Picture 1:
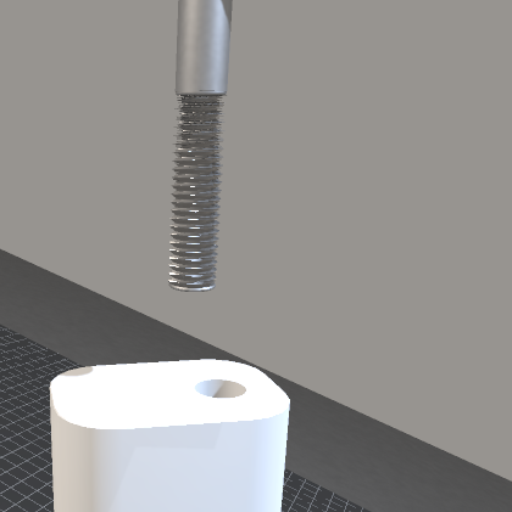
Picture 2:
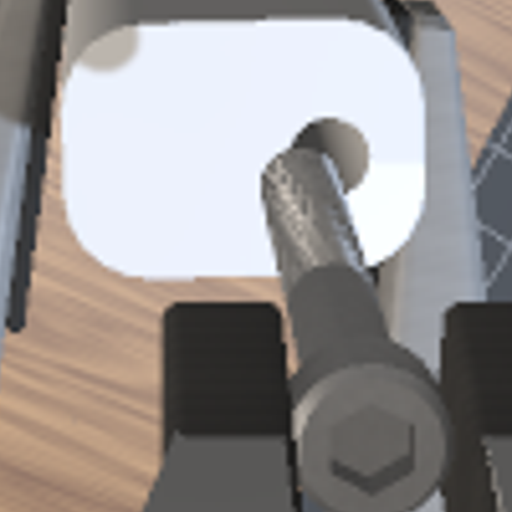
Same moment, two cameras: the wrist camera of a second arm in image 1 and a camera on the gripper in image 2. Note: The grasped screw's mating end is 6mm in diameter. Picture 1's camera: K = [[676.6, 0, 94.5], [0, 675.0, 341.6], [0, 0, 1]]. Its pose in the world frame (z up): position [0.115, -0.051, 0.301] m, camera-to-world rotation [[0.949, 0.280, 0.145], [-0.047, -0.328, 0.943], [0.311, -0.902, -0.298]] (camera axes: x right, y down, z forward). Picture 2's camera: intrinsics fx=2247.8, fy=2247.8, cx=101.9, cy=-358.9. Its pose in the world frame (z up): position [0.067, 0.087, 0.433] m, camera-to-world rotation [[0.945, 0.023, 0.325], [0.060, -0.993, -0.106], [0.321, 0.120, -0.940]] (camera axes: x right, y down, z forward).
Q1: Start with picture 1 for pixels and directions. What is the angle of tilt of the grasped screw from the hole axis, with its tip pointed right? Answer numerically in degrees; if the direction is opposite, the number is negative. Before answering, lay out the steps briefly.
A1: Tip at (191, 286)
30 mm back along its center line: (204, 20)
If it were straight, that would be at (200, 21)
The difference has a component of 4.0 px right
At about 9.22 px/mm, that's 4.0 / 9.22 = 0.4 mm
Its tail end leans asin(0.4 / 30) = 1° that way, so its tip points left
Final answer: -1

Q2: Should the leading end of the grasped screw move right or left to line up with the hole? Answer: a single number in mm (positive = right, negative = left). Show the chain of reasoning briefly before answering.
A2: Tip at (191, 286), hole at (220, 388)
Gap along the axis ≈ 13.0 mm
Pushed straight in, it lands at (188, 384)
Its miss has a component of 31.5 px left
Scale that way ≈ 7.88 px/mm
Offset = 31.5 / 7.88 = 4.0 mm
Final answer: 4.0

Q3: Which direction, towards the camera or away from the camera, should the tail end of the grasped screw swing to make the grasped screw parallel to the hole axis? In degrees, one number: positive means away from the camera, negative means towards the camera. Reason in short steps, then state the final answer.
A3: Tip at (191, 286)
30 mm back along its center line: (204, 20)
If it were straight, that would be at (200, 21)
The difference has a component of 0.8 px towards the camera
At about 1.31 px/mm, that's 0.8 / 1.31 = 0.6 mm
Its tail end leans asin(0.6 / 30) = 1° that way, so its tip points away from the camera
Final answer: 1
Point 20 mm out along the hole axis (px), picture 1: (227, 231)
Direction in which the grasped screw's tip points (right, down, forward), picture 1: [0.00, 0.94, 0.33]
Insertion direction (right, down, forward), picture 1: [0.01, 0.95, 0.31]
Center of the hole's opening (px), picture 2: (329, 157)
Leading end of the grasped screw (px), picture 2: (299, 184)
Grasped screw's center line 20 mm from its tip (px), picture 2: (328, 290)
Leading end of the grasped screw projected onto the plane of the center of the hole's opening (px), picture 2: (285, 132)

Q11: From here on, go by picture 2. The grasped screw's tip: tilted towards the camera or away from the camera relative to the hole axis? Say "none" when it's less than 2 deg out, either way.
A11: none

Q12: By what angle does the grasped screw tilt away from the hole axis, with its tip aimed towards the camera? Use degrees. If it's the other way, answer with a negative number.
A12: 1

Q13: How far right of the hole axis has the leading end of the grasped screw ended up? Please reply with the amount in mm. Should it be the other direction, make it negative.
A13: -2.8

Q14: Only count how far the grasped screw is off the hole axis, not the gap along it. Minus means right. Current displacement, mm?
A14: 2.8 mm
